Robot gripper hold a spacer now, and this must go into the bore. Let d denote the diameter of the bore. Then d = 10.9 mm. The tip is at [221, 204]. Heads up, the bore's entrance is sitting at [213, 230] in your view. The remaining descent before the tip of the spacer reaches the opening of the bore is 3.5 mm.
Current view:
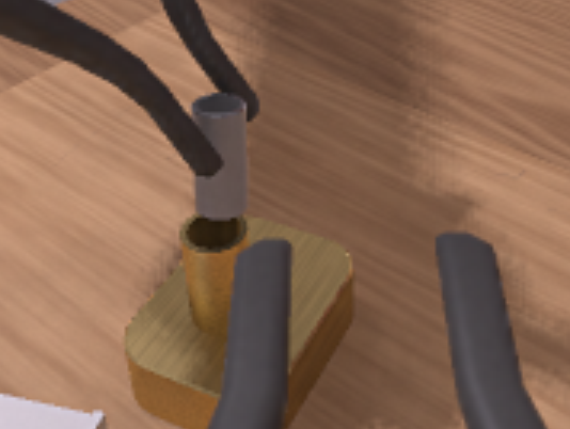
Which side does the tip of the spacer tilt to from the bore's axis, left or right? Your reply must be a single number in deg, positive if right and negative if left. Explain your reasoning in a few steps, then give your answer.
Tip at [221, 204]
20 mm back along its center line: [218, 114]
If it were straight, that would be at [212, 121]
The difference has a component of 7.4 px right
At about 5.26 px/mm, that's 7.4 / 5.26 = 1.4 mm
Its top leans asin(1.4 / 20) = 4° that way, so its tip points left
Answer: -4
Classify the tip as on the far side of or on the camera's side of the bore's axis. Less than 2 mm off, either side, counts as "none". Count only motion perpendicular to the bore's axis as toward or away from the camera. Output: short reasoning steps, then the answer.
Tip at [221, 204], bore at [213, 230]
Gap along the axis ≈ 3.5 mm
Pushed straight in, it lands at [223, 218]
Its miss has a component of 10.1 px away from the camera
Scale that way ≈ 3.29 px/mm
Offset = 10.1 / 3.29 = 3.1 mm
Answer: far side
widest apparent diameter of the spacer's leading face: 53 px
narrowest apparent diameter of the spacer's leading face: 29 px
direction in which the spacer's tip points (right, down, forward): [0.00, 0.94, 0.35]
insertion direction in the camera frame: [0.06, 0.89, 0.45]
